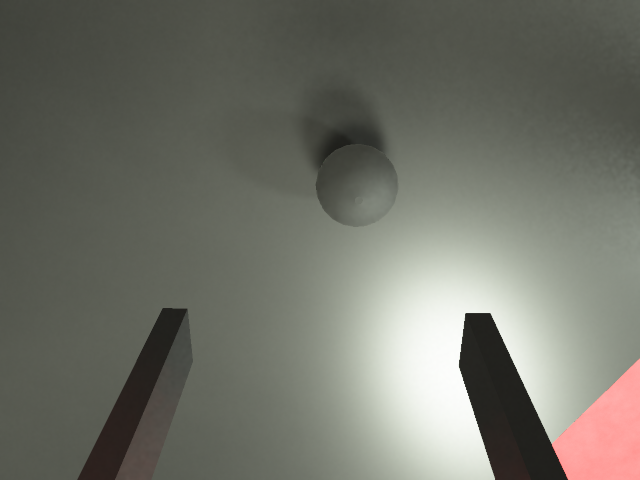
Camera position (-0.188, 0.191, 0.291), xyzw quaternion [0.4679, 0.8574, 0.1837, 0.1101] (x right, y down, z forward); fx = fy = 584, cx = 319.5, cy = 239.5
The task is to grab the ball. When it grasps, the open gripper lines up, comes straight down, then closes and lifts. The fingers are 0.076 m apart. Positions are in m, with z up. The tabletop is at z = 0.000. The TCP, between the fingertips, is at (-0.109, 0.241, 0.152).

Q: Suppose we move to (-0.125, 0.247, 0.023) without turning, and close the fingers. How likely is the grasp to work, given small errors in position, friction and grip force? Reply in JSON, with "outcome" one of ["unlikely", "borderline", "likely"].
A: {"outcome": "borderline"}
